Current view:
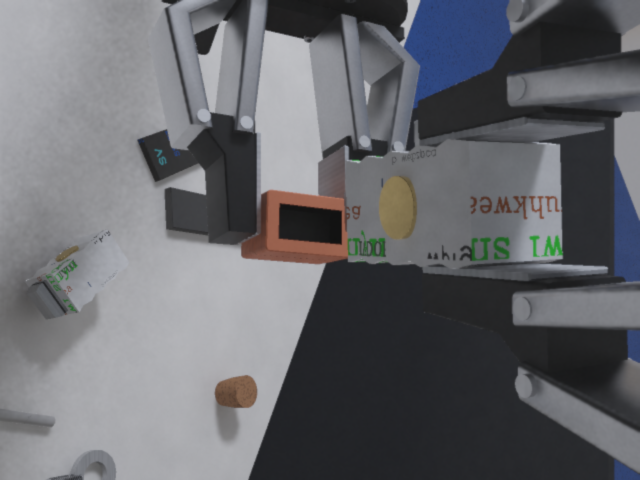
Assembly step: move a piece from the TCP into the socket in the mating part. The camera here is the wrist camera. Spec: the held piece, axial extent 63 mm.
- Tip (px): (373, 211)
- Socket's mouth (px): (311, 224)
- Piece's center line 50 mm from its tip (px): (480, 204)
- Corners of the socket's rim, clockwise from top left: (279, 202), (342, 210), (341, 244), (278, 238)
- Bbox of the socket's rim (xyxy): [278, 202, 342, 244]
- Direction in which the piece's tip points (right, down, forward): [-0.45, 0.00, 0.89]
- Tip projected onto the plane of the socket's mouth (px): (328, 226)

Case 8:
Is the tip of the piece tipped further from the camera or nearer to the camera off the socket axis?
Further

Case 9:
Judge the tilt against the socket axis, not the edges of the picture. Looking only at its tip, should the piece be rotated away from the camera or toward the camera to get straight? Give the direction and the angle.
Toward the camera, 2°

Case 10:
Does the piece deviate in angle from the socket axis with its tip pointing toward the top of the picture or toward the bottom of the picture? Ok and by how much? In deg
Up, 7°

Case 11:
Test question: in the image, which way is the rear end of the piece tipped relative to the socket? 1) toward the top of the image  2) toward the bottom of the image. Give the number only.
2

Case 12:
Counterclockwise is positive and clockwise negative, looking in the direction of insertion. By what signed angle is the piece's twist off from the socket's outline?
+7°

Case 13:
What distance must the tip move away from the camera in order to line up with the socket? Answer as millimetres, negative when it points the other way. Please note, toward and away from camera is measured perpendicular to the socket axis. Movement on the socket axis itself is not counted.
-6.1

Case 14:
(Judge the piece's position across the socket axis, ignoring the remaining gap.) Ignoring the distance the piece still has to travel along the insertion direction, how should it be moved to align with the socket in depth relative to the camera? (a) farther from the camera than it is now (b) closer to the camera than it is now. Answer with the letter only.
b

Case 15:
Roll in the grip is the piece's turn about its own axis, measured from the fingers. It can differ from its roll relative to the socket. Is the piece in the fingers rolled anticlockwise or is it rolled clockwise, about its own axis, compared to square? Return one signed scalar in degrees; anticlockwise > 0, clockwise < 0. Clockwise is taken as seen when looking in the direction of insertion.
0

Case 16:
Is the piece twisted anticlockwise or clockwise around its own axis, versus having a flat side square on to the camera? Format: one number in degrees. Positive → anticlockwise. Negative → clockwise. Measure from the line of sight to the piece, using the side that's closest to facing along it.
-2
